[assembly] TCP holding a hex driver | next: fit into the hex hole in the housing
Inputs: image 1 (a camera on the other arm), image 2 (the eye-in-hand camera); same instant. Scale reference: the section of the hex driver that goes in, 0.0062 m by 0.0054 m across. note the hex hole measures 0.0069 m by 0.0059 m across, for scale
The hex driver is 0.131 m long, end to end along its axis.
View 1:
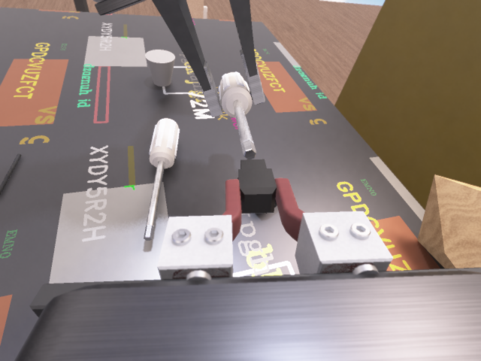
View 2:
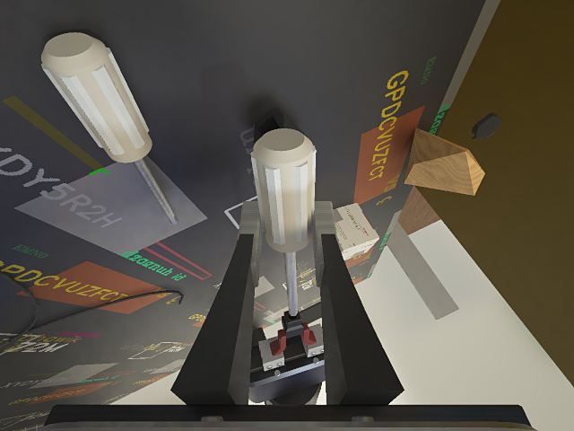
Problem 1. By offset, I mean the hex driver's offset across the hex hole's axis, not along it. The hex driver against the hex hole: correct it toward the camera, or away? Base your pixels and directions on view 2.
away
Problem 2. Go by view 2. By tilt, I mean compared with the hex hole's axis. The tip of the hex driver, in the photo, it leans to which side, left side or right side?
right
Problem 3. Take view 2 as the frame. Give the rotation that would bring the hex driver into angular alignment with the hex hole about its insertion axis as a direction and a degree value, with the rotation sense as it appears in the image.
anticlockwise 16 deg
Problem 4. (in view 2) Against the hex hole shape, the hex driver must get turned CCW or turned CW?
CCW
